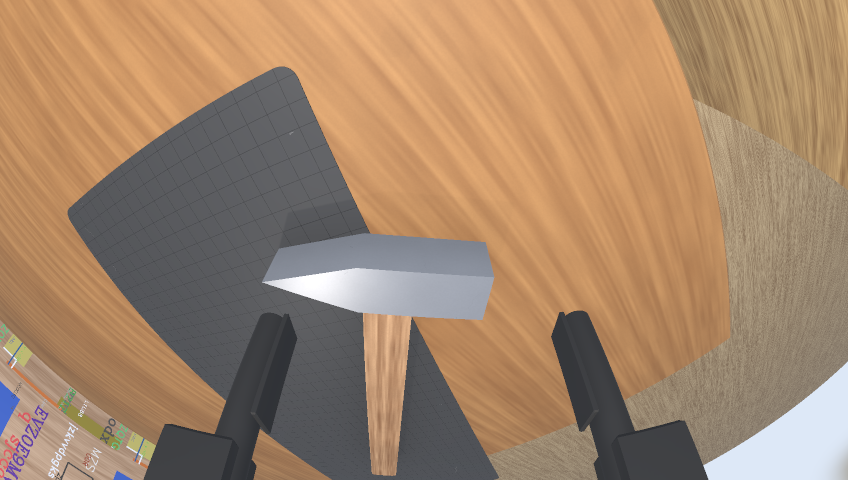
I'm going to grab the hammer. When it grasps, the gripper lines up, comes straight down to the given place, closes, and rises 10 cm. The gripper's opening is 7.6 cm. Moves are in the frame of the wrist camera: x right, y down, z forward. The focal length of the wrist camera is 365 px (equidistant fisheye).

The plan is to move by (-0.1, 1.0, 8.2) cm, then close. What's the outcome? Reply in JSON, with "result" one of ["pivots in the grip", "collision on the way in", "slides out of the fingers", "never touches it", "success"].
{"result": "success"}

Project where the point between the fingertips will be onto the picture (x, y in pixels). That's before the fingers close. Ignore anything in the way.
(422, 308)

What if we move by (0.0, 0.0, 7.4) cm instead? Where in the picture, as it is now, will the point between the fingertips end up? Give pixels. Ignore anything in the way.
(424, 291)

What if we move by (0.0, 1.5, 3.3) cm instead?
(424, 345)
